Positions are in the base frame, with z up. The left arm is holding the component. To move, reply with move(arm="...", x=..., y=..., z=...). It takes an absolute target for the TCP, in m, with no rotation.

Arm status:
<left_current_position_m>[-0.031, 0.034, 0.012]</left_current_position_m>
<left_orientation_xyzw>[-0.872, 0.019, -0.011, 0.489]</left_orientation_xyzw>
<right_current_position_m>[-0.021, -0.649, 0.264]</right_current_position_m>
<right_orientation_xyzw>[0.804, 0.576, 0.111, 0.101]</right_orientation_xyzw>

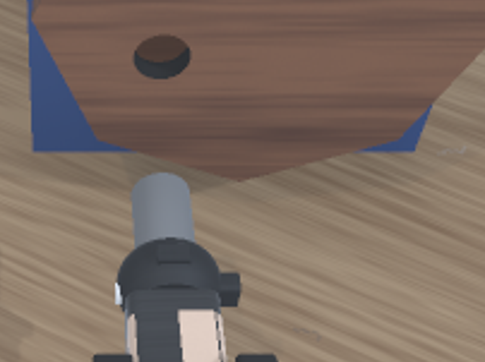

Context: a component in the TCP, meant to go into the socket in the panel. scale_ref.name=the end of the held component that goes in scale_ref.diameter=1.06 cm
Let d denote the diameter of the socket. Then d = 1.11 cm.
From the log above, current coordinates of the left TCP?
[-0.031, 0.034, 0.012]
